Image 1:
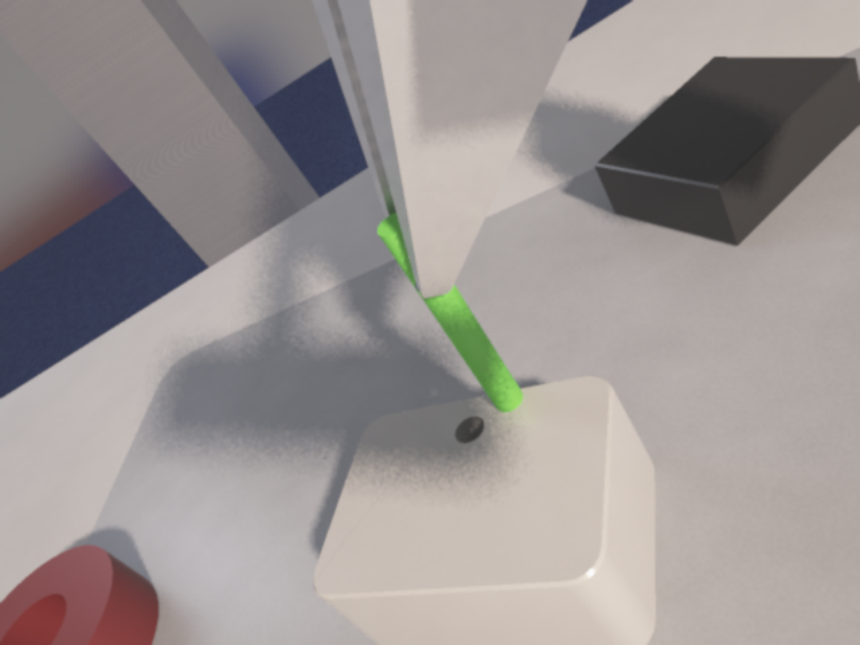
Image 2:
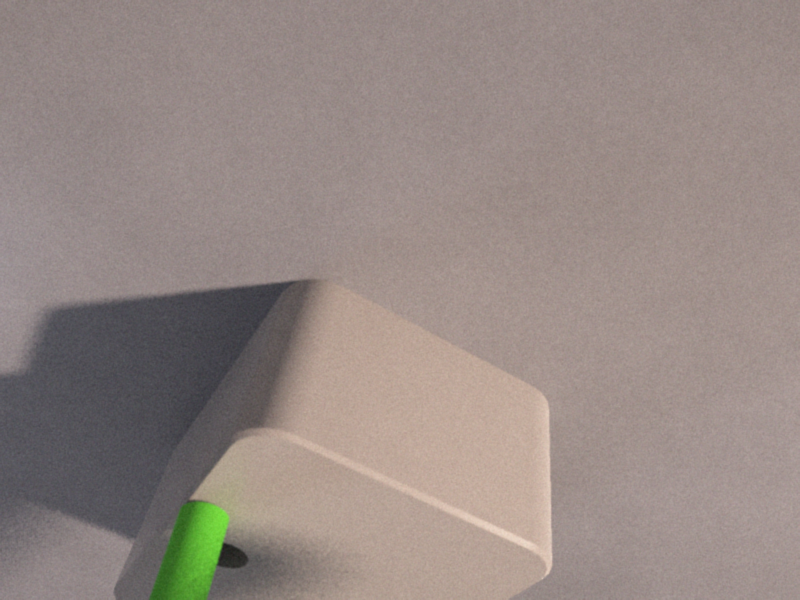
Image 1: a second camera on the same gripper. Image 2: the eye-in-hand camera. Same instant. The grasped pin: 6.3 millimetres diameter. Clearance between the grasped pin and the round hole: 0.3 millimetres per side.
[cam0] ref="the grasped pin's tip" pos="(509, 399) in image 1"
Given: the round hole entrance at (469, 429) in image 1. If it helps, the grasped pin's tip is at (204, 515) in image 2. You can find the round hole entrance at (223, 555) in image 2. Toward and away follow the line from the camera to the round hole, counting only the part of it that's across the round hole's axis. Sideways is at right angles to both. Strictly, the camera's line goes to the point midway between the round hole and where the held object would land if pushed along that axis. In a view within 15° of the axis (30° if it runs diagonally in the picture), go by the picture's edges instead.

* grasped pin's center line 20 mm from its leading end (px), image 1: (467, 336)
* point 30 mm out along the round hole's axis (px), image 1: (395, 330)
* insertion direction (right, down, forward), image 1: [0.47, 0.68, 0.56]
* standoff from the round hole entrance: 0.3 mm
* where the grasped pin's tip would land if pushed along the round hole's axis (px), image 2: (205, 513)
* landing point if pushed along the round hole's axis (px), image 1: (509, 400)
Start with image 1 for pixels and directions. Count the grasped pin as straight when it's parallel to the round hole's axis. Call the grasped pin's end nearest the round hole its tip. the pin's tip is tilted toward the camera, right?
no
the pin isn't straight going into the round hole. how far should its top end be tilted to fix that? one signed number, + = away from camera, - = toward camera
+3°
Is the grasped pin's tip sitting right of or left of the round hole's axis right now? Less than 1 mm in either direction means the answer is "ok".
right
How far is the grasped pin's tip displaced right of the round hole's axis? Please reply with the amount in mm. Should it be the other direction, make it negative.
+10.2
